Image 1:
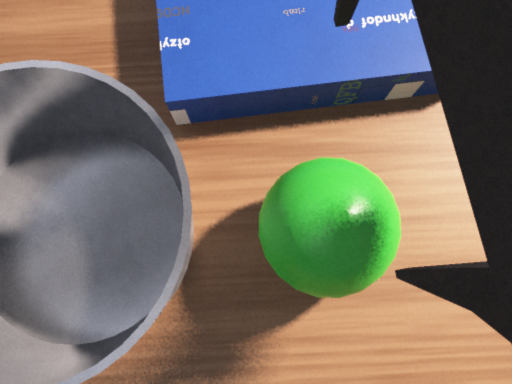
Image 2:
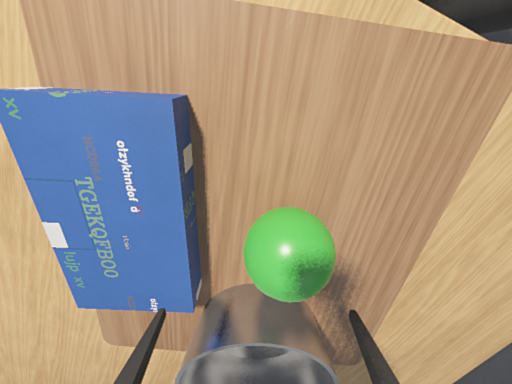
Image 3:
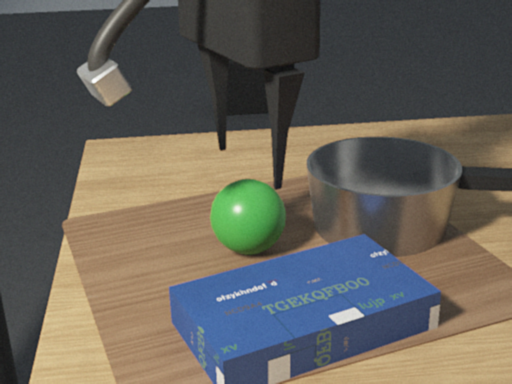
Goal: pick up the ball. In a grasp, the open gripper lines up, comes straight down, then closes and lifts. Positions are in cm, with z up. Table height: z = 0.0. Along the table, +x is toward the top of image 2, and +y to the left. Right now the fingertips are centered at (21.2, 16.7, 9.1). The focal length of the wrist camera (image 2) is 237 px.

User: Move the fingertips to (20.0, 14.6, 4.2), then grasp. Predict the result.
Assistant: It's held firmly, and lifts cleanly.

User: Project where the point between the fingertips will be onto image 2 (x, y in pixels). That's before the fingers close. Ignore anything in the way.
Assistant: (286, 261)
